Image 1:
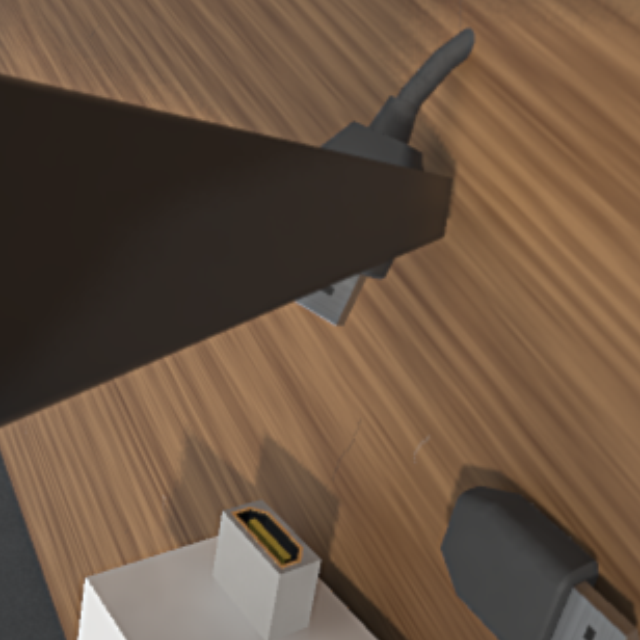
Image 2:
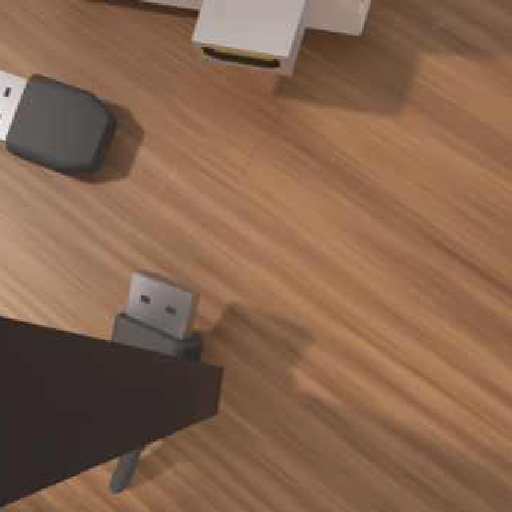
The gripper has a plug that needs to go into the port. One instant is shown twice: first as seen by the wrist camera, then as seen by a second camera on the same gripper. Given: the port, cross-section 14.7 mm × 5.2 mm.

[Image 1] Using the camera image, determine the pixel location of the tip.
(307, 306)
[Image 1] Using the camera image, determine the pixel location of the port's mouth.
(270, 534)
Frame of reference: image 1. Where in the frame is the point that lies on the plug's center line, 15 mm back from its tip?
(347, 220)
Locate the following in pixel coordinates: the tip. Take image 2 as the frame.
(169, 281)
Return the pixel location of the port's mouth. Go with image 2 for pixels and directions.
(241, 58)
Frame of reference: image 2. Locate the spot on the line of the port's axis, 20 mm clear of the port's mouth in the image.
(210, 164)
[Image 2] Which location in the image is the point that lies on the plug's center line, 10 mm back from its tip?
(158, 331)
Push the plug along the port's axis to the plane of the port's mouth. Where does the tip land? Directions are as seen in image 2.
(237, 55)
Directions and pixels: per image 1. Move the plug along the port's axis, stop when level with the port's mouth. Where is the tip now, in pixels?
(266, 539)
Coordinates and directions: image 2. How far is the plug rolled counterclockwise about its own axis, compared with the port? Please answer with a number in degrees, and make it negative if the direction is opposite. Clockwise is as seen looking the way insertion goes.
+18
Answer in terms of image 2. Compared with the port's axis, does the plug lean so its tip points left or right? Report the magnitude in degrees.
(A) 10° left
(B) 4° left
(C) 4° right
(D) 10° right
B
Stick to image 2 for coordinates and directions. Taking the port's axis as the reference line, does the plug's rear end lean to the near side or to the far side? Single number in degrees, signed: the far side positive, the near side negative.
+20
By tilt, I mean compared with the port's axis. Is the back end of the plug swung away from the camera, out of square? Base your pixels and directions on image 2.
Yes
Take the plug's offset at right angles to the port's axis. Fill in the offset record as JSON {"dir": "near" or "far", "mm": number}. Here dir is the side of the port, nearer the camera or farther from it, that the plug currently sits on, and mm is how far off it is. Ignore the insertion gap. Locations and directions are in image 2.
{"dir": "near", "mm": 1.0}
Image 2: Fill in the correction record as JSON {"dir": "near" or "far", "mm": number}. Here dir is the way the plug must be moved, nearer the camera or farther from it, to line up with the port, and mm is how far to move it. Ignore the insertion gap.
{"dir": "far", "mm": 1.0}
